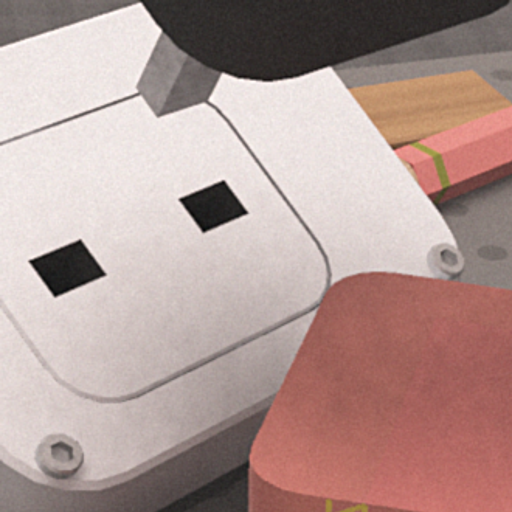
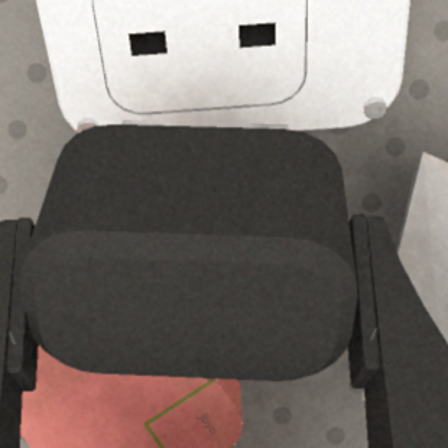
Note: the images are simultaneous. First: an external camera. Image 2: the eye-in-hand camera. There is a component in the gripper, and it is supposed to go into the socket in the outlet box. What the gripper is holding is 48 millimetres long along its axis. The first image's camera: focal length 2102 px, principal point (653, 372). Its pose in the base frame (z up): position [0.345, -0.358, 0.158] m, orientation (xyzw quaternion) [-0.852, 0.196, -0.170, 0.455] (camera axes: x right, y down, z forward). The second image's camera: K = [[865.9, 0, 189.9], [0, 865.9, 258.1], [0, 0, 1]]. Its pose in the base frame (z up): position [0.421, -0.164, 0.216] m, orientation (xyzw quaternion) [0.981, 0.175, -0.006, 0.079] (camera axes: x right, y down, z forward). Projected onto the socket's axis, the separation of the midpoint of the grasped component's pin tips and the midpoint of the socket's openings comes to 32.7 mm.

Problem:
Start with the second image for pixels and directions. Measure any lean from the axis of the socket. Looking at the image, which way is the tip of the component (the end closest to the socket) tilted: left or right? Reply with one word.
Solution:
right

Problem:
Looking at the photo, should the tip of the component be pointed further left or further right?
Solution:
It should be pointed further left.

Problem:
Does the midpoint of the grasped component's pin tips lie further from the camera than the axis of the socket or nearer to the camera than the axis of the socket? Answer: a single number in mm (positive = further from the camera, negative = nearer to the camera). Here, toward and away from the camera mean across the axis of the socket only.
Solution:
-0.5

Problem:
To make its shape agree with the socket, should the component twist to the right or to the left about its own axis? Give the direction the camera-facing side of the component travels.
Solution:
left

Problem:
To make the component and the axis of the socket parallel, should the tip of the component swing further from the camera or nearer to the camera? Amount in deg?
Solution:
nearer, 4°

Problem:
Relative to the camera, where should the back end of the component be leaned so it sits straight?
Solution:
Away from the camera
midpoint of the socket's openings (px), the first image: (143, 236)
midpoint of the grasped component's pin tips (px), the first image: (256, 70)
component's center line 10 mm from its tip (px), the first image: (288, 10)
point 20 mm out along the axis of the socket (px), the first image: (212, 140)
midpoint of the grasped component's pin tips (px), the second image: (204, 130)
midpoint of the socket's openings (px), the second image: (202, 39)
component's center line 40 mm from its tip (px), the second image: (190, 282)
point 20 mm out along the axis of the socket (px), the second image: (204, 93)
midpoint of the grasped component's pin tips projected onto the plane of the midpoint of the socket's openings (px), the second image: (201, 37)
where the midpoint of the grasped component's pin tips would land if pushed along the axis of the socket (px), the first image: (139, 232)
